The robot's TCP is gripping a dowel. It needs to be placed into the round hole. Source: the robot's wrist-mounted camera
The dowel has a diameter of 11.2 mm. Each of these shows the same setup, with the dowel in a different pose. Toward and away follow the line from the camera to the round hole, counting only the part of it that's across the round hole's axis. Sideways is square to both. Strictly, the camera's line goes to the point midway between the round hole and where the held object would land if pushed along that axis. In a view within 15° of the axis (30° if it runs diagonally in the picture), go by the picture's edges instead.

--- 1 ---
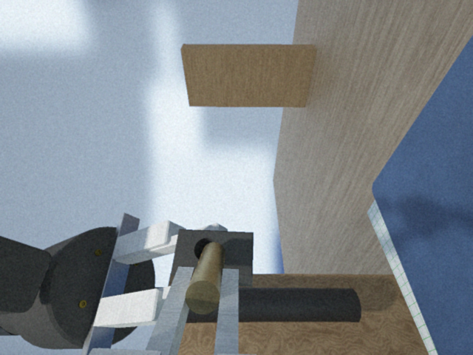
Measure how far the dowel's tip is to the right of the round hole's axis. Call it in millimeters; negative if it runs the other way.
2.9
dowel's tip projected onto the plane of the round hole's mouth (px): [214, 255]
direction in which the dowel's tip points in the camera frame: [0.00, -0.05, 1.00]
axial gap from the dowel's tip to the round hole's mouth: 3.3 mm

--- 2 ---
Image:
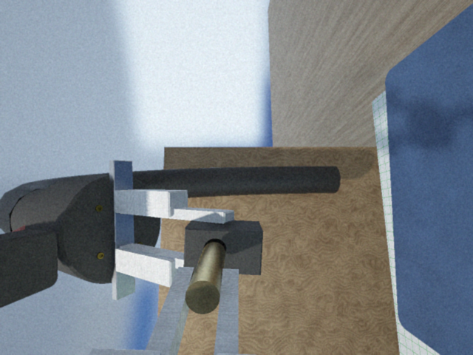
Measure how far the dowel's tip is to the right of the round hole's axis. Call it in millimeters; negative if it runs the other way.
0.0
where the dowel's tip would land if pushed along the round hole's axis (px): [215, 249]
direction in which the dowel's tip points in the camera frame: [0.00, -0.05, 1.00]
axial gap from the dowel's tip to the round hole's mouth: 5.4 mm
